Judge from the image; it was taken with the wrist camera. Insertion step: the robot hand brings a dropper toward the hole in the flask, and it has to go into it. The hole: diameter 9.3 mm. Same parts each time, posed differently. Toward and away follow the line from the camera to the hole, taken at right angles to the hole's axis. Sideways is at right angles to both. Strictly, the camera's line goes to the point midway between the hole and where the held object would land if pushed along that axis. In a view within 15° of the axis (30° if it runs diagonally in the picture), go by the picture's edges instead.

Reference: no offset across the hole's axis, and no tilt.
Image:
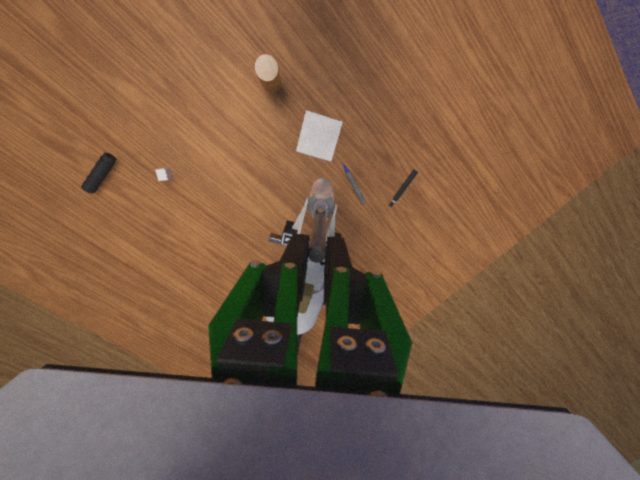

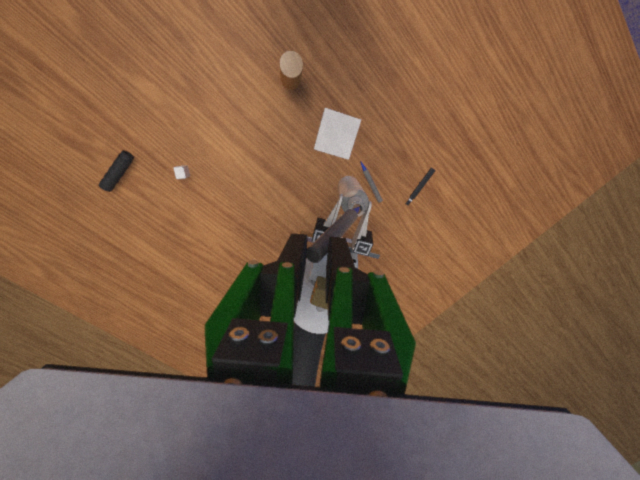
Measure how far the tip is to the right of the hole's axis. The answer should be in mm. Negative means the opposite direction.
1.5
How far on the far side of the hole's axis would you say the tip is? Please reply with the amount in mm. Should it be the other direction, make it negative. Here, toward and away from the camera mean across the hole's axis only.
-3.1
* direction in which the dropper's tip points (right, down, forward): [0.42, -0.41, 0.81]

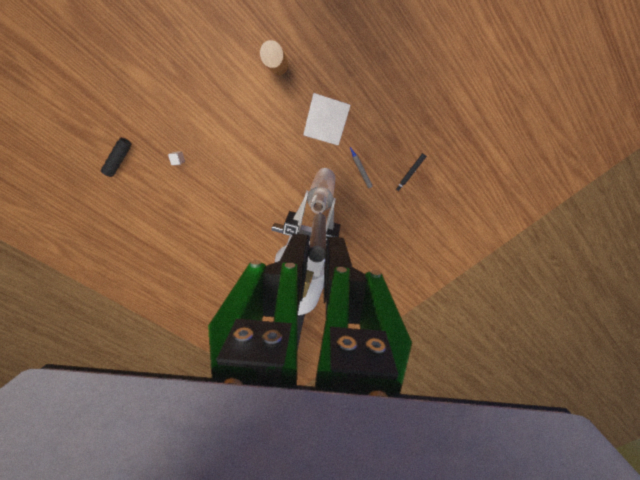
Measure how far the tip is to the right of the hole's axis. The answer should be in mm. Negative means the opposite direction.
3.4
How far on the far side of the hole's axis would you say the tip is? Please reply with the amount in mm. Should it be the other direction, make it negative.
-1.8
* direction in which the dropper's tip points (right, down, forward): [0.03, -0.36, 0.93]

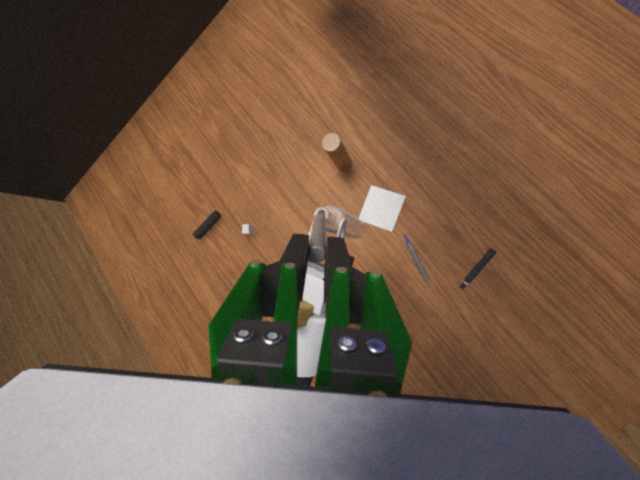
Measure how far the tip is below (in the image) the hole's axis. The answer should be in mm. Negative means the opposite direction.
-0.9
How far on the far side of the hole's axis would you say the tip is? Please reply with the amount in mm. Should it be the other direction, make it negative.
-2.1
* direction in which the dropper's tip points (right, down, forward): [0.03, -0.36, 0.93]

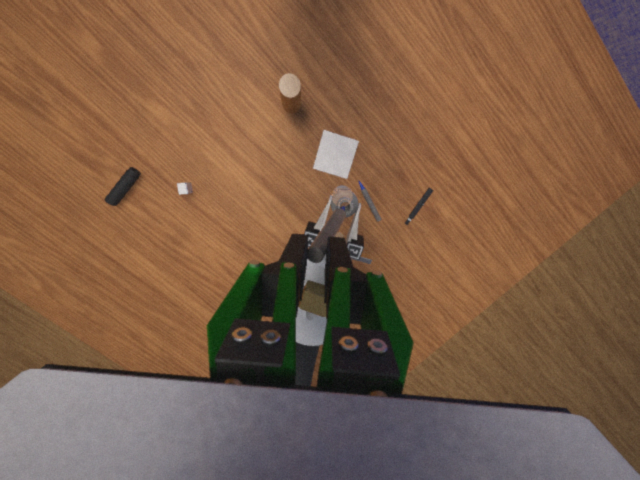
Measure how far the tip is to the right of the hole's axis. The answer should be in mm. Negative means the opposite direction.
-1.3
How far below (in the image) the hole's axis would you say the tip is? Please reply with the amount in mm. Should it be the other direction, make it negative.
-0.7
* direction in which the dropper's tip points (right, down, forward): [0.28, -0.42, 0.86]

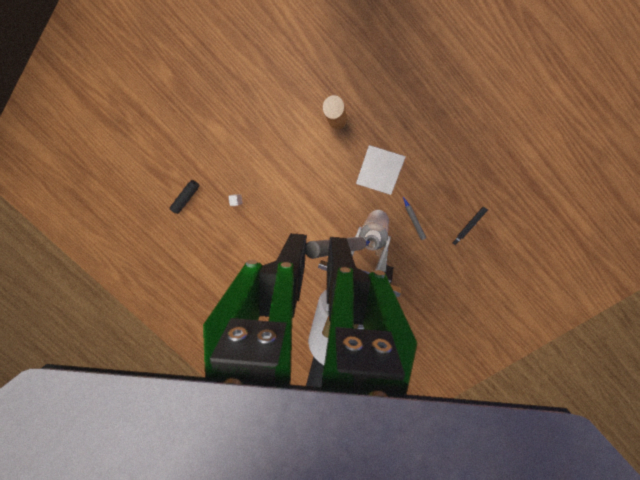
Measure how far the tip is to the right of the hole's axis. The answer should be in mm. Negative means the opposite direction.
-1.8
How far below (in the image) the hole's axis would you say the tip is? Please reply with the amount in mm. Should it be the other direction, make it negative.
-1.4
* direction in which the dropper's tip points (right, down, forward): [0.54, -0.05, 0.84]

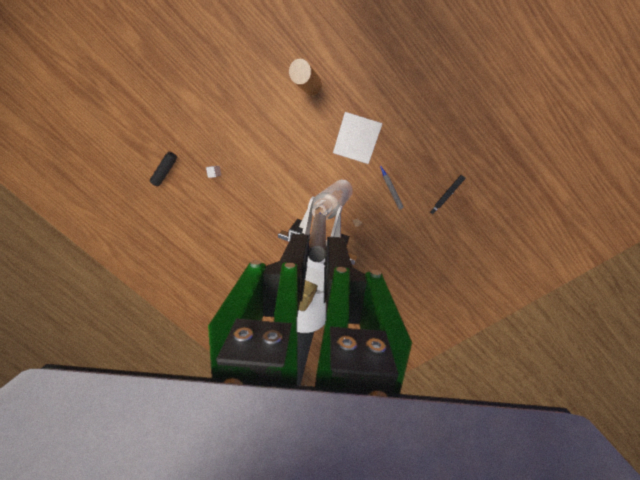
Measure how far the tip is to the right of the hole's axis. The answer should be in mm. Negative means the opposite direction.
1.6
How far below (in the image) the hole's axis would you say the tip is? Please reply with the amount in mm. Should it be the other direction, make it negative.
0.3
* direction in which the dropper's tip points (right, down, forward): [0.03, -0.36, 0.93]

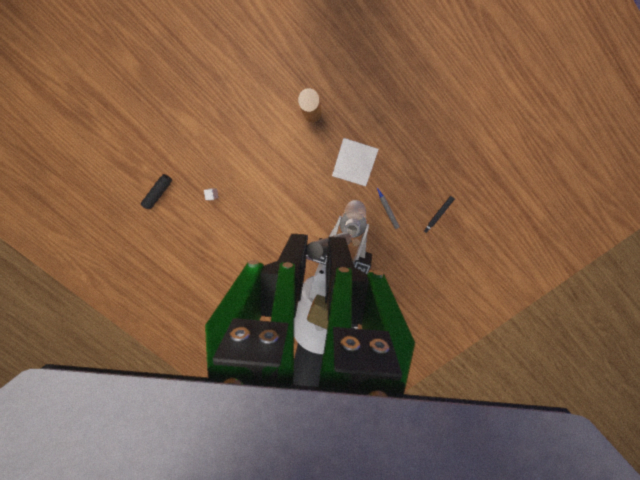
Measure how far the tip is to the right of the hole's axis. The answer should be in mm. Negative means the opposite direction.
-0.5
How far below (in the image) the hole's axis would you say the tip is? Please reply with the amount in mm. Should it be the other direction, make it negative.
3.4
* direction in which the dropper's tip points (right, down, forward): [0.35, -0.11, 0.93]
